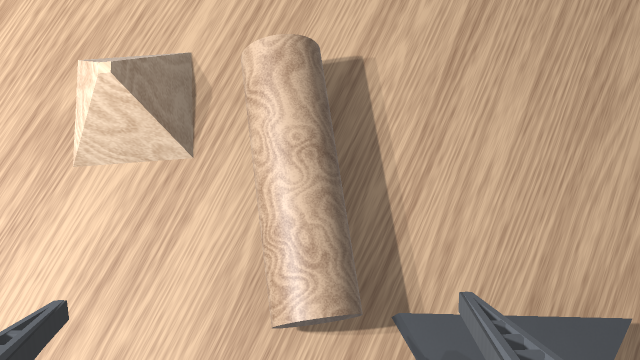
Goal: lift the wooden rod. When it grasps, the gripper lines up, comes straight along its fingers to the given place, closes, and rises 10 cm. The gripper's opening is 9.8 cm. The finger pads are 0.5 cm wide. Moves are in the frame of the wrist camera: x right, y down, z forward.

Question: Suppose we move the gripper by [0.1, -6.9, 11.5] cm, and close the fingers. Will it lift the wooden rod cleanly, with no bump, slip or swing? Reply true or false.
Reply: false
